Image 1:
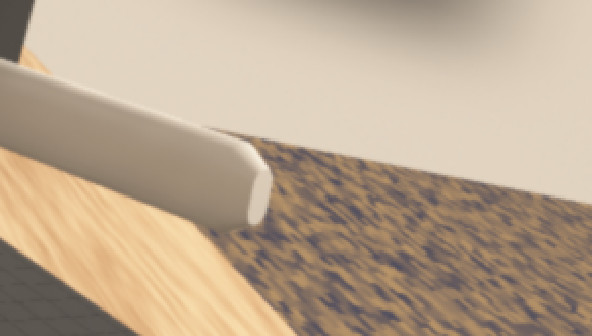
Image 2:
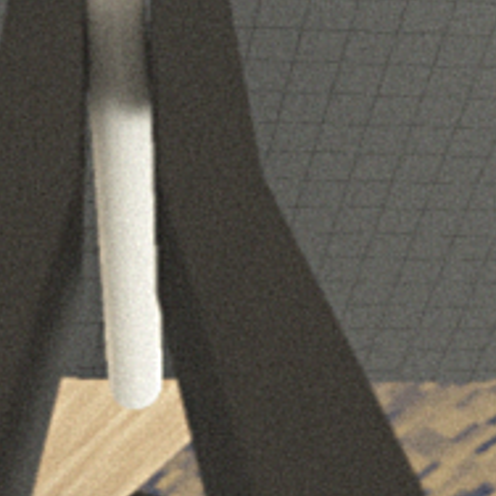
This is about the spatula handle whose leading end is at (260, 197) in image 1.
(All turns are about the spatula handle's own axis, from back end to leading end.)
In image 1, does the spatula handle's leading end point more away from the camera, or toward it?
Toward
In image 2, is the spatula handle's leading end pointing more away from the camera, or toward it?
Away
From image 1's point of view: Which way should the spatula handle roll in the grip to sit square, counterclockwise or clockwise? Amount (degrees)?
0°
